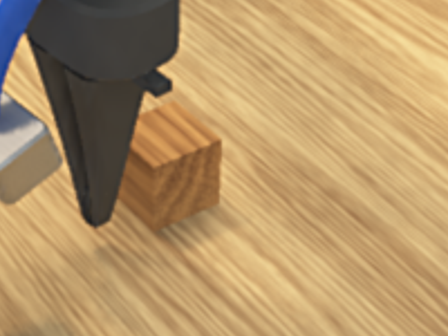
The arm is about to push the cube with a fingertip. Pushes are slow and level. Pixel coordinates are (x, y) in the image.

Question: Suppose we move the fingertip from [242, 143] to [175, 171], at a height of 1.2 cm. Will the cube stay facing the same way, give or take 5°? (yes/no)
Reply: yes
